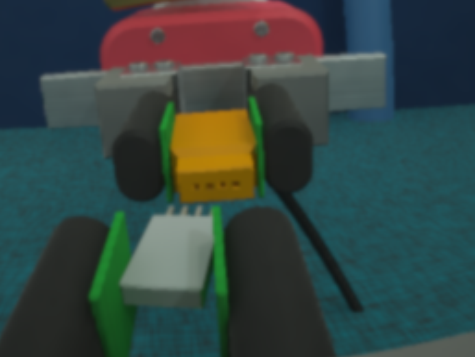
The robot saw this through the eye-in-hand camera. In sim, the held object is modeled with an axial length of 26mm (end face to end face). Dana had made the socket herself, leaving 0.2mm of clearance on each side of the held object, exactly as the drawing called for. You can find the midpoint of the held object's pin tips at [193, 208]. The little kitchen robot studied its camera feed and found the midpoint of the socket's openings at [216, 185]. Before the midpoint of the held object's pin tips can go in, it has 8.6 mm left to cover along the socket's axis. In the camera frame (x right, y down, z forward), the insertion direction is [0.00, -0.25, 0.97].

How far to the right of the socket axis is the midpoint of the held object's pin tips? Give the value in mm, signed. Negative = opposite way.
-4.4

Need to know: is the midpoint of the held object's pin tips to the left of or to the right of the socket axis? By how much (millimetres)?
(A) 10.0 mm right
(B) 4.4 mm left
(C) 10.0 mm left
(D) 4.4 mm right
B

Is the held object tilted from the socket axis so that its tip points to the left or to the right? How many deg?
Right, 8.7°

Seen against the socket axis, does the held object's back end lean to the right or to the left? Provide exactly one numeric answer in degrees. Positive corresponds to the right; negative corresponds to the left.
-8.7

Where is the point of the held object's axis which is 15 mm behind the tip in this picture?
[176, 254]

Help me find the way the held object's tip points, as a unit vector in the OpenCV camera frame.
[0.16, -0.26, 0.95]

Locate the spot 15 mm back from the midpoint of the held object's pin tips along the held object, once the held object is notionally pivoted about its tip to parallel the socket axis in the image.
[191, 253]

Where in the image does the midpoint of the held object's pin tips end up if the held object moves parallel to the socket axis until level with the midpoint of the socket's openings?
[193, 187]

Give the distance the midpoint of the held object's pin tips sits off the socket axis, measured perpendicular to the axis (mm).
4.4 mm
